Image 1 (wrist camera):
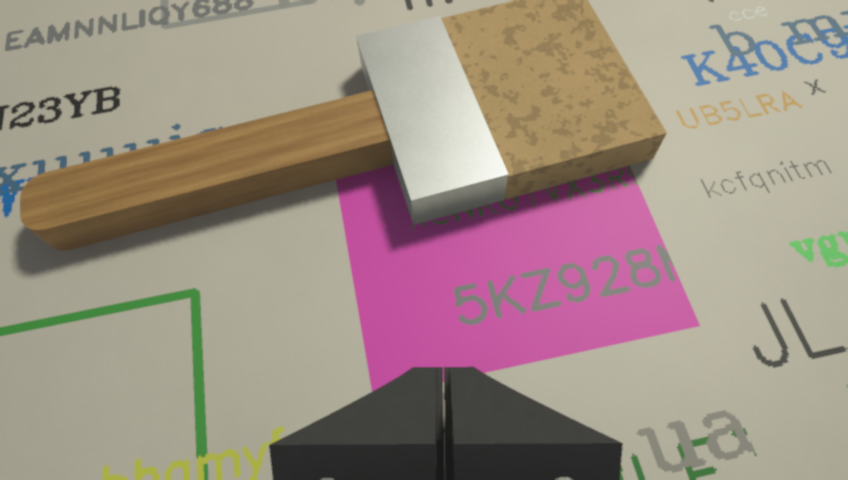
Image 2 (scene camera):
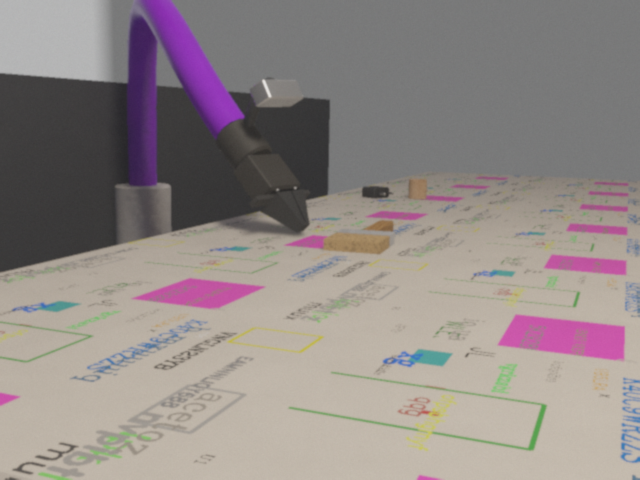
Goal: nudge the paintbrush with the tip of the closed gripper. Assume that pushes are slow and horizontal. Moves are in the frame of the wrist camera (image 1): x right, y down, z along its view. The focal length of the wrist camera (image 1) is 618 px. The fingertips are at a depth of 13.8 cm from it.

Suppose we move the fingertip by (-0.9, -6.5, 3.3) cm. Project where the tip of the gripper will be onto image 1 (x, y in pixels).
(405, 129)

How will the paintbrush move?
It slides along with almost no turn.

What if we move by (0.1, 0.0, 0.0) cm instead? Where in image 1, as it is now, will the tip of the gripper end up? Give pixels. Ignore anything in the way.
(448, 391)

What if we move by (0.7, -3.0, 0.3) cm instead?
(474, 254)
